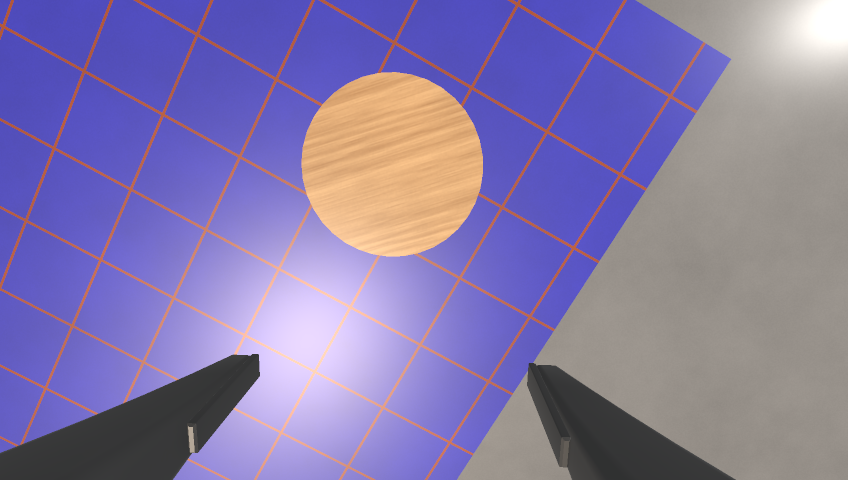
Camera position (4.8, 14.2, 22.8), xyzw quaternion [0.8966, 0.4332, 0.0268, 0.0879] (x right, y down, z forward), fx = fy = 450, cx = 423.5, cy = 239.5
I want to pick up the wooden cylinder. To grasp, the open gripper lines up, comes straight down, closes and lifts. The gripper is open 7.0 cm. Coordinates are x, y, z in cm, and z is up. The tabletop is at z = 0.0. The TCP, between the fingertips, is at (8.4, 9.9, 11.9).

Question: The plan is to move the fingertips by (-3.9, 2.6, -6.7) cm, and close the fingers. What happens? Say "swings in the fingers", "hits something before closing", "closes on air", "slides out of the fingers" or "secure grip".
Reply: secure grip
